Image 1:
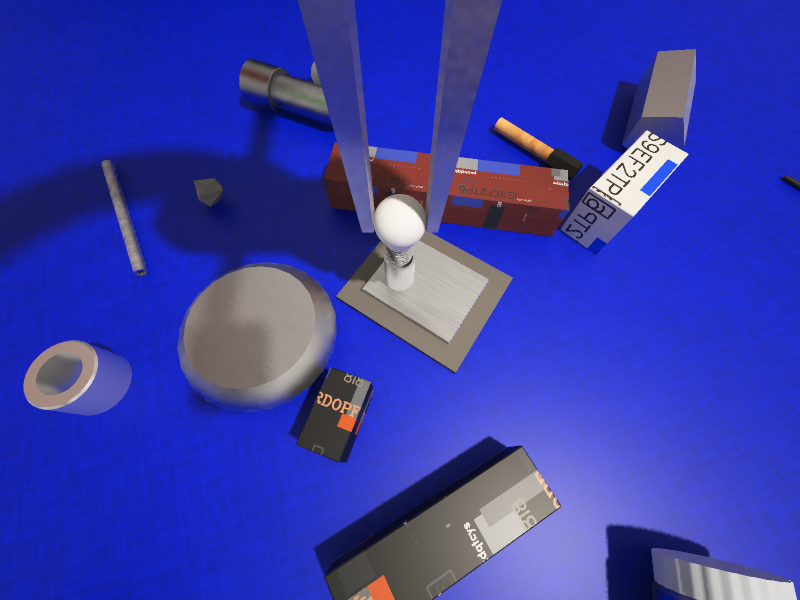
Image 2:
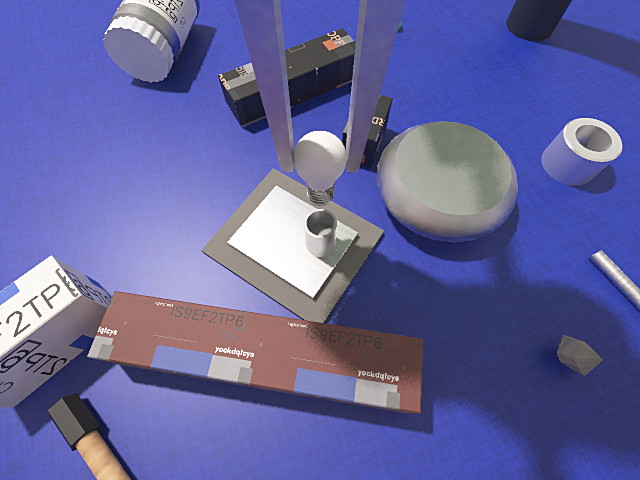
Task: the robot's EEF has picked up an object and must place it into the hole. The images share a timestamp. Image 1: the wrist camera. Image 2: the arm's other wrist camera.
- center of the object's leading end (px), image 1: [399, 254]
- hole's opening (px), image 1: [399, 256]
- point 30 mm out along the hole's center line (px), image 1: [399, 225]
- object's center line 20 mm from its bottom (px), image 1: [399, 233]
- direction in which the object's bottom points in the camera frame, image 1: [-0.01, 0.39, 0.92]
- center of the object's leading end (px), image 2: [320, 195]
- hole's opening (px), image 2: [320, 223]
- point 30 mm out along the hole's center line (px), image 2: [320, 192]
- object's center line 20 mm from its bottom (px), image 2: [320, 171]
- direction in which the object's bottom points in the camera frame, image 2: [0.01, 0.45, 0.90]
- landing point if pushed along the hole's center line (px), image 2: [320, 210]
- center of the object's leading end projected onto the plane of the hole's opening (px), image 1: [399, 269]
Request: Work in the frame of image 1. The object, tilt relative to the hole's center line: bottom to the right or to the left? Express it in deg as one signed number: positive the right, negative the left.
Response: -0.3
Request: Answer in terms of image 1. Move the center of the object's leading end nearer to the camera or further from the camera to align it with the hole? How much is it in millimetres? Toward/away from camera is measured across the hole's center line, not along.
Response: 8.0 mm further
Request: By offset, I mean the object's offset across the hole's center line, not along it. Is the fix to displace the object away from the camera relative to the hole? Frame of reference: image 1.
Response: Yes
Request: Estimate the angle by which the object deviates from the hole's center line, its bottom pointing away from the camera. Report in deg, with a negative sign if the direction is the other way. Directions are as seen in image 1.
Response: +0.9
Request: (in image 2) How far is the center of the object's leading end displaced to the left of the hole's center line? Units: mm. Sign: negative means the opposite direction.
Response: -0.2
